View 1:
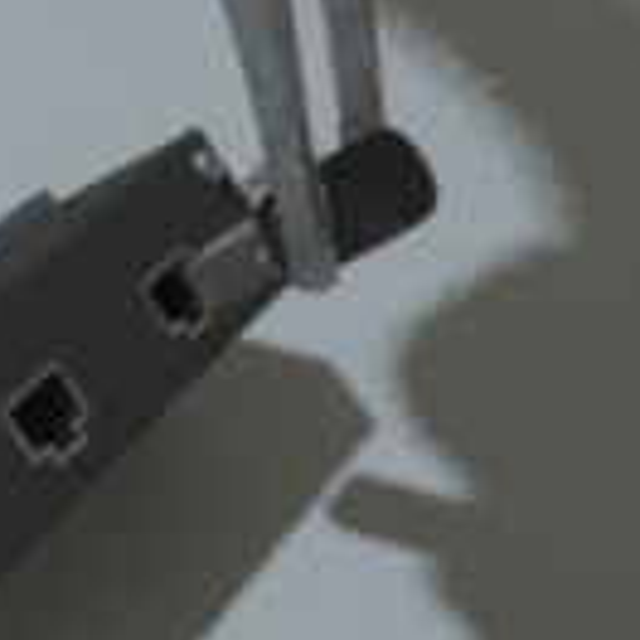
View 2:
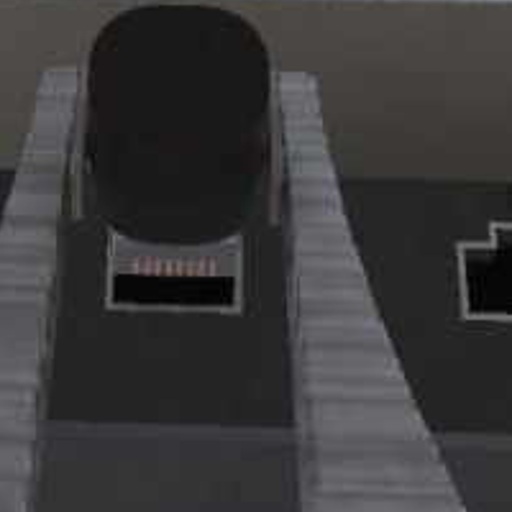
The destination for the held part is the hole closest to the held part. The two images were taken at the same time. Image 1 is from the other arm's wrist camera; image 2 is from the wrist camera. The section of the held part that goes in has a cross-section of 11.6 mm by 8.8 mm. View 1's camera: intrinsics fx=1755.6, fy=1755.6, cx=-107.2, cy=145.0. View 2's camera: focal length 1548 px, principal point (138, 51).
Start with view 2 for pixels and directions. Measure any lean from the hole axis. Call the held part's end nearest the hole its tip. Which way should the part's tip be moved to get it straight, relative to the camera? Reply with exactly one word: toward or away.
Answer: toward
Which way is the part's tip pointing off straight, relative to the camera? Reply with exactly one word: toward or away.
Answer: away
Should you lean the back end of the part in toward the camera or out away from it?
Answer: away
